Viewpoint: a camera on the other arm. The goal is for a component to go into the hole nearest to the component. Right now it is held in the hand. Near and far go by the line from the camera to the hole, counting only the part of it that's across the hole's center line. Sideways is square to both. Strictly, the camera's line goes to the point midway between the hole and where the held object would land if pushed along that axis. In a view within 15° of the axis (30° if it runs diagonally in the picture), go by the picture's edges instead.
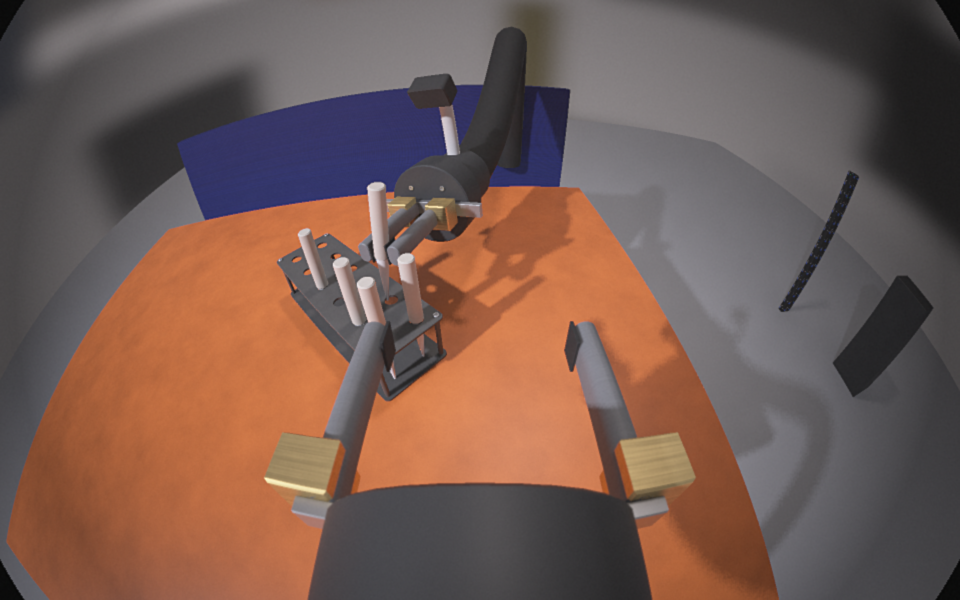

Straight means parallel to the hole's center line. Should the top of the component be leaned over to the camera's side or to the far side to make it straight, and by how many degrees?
To the far side, 5 degrees.

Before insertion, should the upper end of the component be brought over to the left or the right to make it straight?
left

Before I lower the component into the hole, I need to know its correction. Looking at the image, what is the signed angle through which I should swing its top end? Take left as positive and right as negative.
4°
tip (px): (387, 299)
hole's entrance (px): (391, 299)
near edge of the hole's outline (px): (392, 304)
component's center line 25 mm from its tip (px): (385, 279)
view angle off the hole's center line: 49°
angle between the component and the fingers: 91°
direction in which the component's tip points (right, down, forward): [-0.11, 0.69, 0.72]
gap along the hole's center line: 0.3 mm
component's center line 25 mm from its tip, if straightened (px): (382, 278)
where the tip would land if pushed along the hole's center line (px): (387, 300)
